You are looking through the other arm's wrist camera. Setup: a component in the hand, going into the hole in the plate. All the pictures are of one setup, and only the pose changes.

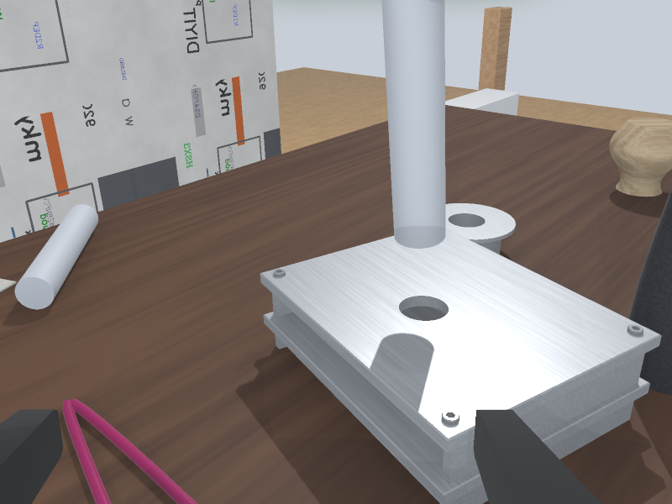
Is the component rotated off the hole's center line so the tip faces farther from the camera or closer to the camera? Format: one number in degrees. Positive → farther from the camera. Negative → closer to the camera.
6.6

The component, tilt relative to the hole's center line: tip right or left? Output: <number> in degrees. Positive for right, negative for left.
3.4

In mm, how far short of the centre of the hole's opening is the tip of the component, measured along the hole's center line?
26.5 mm

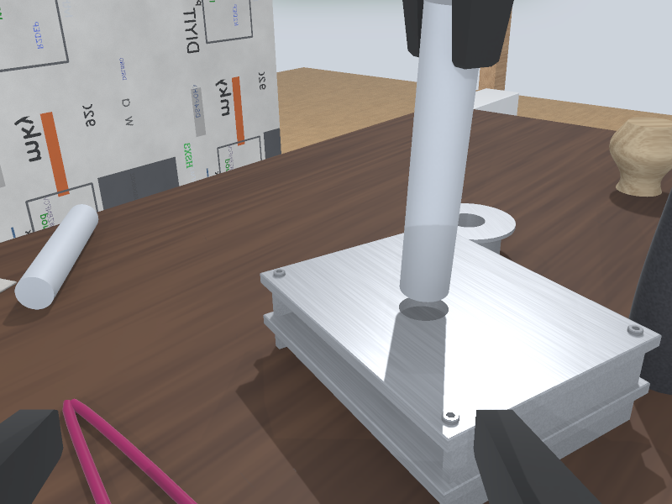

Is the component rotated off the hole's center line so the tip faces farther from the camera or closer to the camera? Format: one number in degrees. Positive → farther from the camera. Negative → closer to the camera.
4.7

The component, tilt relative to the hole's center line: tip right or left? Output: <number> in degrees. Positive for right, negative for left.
-3.0

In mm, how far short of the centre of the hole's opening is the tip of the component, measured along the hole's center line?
7.7 mm

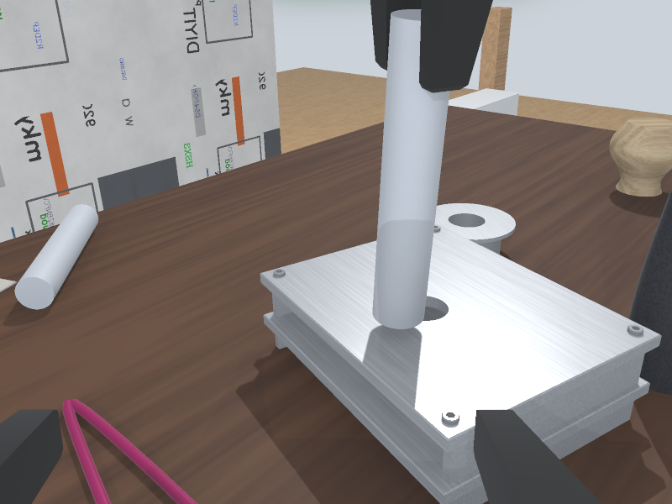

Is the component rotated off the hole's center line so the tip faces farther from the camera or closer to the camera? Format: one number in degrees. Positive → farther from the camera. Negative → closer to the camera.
4.7

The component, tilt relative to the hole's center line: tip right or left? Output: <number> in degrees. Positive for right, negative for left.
-2.9

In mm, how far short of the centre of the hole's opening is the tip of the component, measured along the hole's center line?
5.3 mm

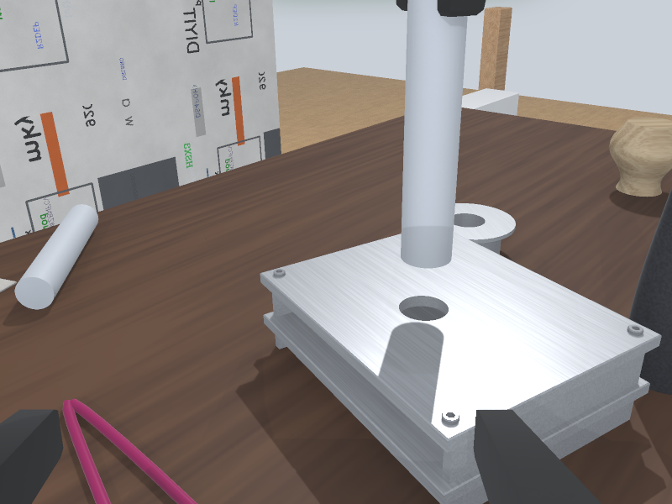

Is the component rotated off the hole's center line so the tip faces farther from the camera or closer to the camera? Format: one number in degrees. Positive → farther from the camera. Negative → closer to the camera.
0.0

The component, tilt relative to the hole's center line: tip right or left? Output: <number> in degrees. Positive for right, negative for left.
0.0

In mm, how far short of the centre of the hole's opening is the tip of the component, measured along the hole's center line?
19.1 mm

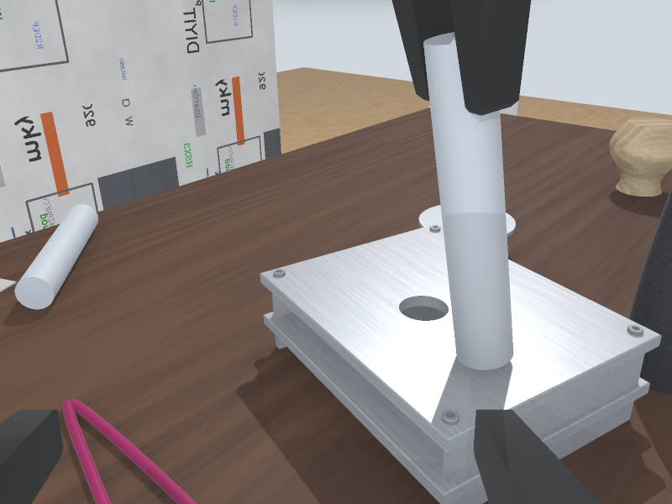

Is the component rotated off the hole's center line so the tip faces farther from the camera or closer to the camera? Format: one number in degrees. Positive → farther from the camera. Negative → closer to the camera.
2.9

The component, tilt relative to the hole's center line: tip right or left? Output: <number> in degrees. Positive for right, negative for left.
8.3

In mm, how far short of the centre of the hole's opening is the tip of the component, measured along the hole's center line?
2.0 mm

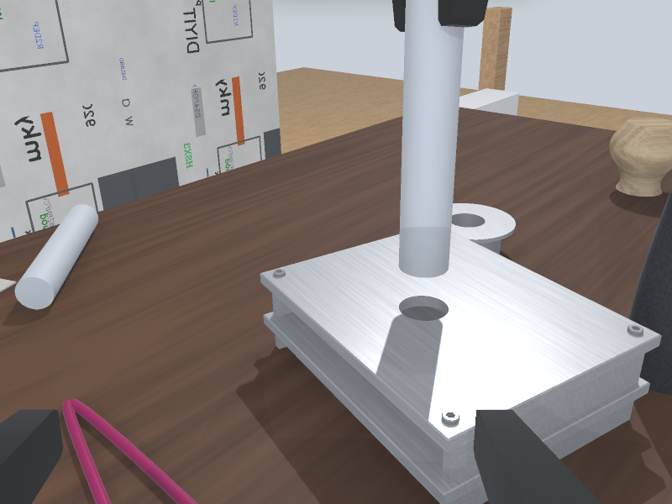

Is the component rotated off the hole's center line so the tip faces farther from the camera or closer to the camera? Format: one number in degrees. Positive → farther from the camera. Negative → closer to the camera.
0.0

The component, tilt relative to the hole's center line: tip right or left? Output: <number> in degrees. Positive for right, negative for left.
0.0

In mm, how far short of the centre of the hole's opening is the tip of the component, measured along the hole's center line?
14.6 mm

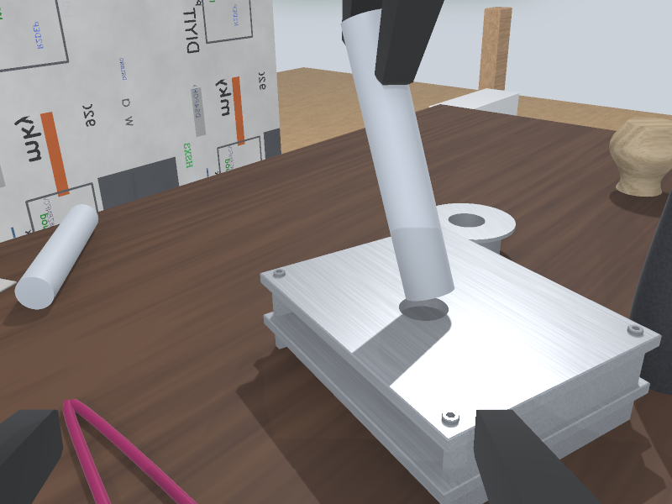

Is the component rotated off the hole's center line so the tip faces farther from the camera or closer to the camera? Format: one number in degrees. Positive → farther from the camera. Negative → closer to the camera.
-14.8

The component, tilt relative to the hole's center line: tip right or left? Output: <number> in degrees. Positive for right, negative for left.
15.3

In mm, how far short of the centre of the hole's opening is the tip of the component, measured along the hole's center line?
6.8 mm
